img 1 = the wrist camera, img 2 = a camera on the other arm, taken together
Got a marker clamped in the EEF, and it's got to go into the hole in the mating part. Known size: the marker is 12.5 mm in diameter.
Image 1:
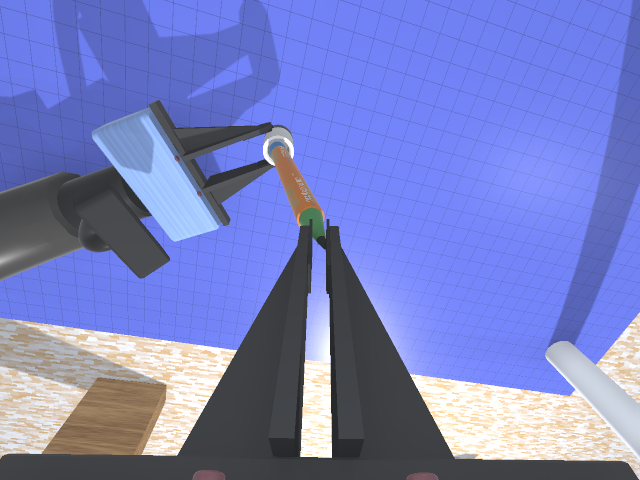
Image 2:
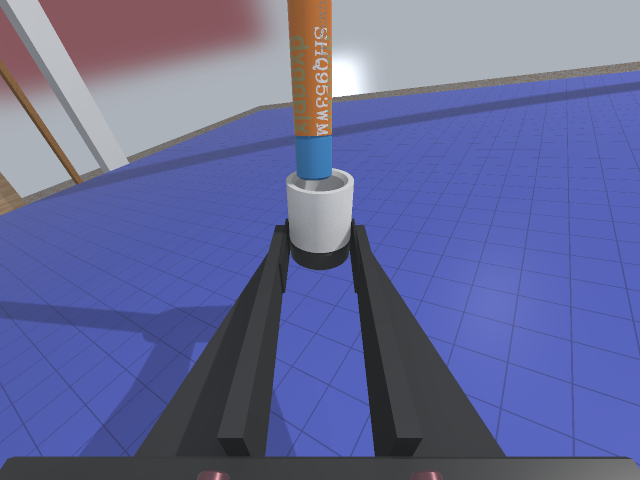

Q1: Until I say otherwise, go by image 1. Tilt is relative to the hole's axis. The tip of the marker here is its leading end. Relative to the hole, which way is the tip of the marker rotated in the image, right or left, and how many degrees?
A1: Left, 7 degrees

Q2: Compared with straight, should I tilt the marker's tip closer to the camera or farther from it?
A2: Closer to the camera.

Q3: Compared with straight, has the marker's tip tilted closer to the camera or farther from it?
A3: Farther from the camera.

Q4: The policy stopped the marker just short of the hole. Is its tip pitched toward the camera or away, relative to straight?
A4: Its tip is pitched away from the camera.

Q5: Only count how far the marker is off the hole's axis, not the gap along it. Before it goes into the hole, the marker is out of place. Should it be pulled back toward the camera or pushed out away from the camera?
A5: Pushed out
